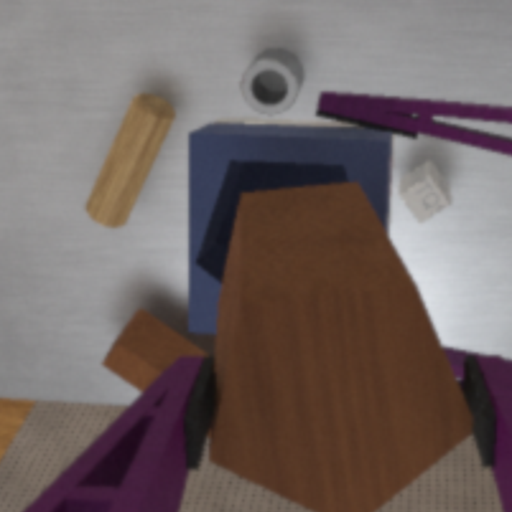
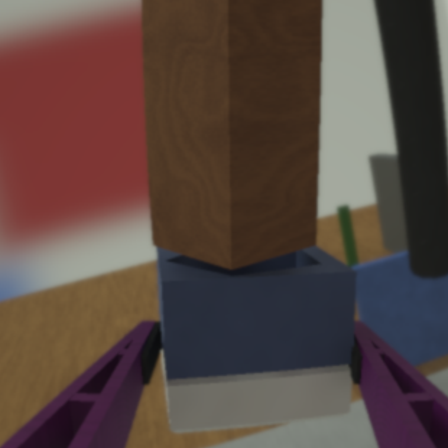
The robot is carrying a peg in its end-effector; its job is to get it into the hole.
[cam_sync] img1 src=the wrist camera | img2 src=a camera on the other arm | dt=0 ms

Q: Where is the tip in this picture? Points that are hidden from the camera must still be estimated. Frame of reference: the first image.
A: [306, 264]
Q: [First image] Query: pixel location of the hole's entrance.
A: [284, 239]
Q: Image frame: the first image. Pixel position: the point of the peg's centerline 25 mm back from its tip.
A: [315, 299]
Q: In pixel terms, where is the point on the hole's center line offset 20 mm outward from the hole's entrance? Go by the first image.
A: [270, 260]
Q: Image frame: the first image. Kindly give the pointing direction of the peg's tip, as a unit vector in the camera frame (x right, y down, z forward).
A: [-0.13, -0.26, 0.96]
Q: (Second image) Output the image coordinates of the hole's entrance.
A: [245, 257]
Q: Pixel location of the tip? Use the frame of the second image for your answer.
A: [234, 235]
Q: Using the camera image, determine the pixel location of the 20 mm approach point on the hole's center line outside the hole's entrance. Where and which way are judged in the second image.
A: [244, 180]
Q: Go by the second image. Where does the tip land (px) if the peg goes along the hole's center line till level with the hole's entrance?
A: [235, 262]
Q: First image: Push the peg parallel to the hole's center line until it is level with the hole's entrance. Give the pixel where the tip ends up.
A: [310, 257]
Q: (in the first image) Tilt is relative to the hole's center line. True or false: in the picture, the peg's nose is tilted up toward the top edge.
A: True
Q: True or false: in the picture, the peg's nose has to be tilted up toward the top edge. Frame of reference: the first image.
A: False
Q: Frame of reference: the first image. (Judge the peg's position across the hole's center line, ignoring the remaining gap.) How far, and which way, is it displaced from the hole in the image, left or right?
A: 5.6 mm right
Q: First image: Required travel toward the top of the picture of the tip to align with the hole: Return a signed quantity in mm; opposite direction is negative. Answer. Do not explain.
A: 3.9
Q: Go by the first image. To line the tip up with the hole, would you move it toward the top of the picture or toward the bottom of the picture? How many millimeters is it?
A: 3.9 mm up
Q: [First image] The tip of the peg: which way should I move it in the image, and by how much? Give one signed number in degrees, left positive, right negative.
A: -10°
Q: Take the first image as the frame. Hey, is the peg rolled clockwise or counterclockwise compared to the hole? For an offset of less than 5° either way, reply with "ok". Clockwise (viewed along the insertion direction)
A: counterclockwise
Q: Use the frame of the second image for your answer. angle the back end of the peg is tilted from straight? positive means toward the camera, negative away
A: +11°
